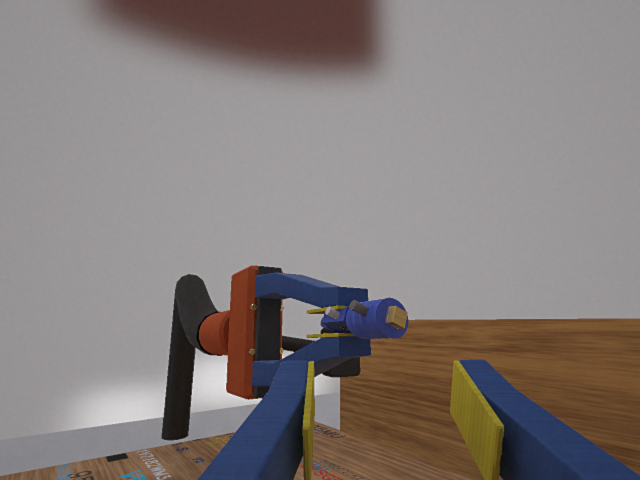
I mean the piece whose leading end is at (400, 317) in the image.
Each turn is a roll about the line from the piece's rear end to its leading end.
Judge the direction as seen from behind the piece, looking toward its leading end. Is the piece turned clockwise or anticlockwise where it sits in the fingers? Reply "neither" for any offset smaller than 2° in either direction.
Anticlockwise
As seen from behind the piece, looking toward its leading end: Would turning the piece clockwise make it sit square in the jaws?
Yes
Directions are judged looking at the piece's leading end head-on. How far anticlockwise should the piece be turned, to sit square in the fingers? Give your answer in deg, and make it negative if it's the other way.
21
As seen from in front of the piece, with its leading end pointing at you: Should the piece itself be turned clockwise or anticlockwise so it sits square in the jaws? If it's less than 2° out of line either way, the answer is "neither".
Anticlockwise
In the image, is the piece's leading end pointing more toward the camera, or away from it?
Toward
